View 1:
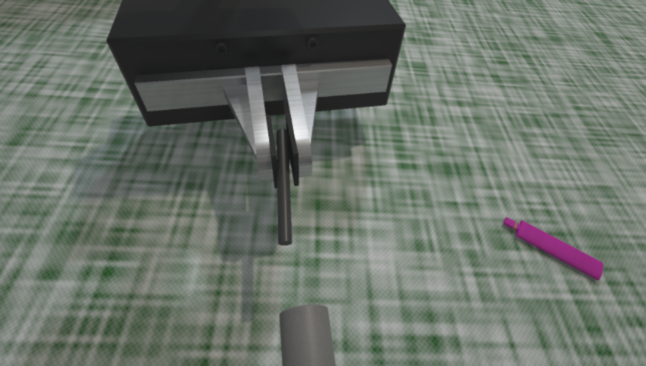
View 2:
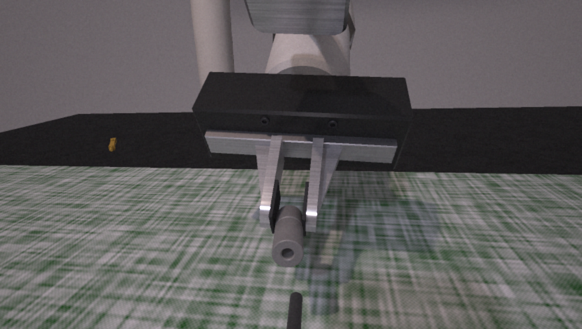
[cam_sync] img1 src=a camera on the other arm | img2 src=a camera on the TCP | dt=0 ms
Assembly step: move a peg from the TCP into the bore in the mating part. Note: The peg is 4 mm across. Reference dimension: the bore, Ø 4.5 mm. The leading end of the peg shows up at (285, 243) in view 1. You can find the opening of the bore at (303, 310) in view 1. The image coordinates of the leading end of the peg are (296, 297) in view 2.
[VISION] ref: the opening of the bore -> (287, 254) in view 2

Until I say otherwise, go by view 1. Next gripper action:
Tilt the peg's rear end 3° left and 4° to the far side, pivoting on its leading end. Shift the peg 3.3 mm right and 2.5 mm to the near side. Then push it straight in.
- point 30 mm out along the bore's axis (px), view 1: (293, 205)
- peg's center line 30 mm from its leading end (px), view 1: (283, 155)
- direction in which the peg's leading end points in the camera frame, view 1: [0.08, 0.87, -0.48]
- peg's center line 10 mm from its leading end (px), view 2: (294, 321)
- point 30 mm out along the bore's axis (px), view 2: (284, 318)
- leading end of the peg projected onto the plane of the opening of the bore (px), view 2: (296, 260)
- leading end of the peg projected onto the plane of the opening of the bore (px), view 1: (290, 314)

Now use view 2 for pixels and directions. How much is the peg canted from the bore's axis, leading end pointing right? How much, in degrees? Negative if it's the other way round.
+3

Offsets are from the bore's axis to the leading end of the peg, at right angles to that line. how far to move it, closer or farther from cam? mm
closer, 2.5 mm

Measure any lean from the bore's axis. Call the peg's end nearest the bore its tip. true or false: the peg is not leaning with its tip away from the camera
false

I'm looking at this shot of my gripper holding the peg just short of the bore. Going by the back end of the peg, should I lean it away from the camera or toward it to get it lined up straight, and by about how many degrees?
Away from the camera, 4°
